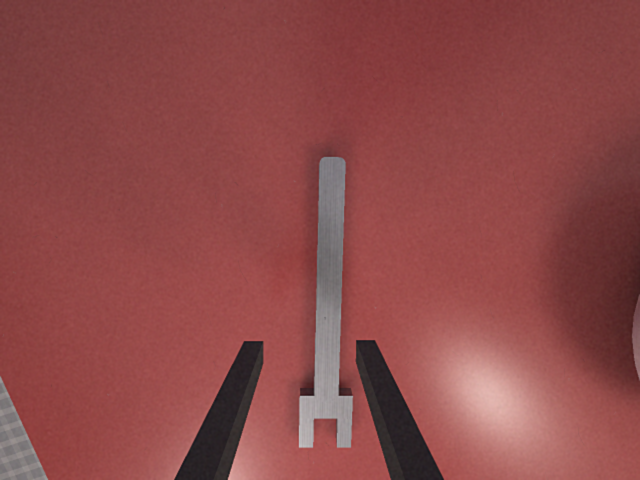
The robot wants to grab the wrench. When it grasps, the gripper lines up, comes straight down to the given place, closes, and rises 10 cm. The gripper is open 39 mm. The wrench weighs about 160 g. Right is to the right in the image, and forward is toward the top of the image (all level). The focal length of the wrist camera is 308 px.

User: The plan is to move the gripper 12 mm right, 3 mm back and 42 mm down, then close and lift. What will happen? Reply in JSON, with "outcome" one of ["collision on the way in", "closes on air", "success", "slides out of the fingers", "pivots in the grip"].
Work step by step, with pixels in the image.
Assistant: Open fingertips: [295, 320] and [365, 320]
Their height above the table: 5 mm
Way in: clear.
The fingers overlap it by 3 mm from their tips.
Width at the pads: 13 mm
Once gripped, the pads press on it head-on.
Weight: about 160 g
Center of mass: [327, 320], 0 mm horizontally from the middle of where it's gripped
The pads can hold that.
Answer: {"outcome": "success"}
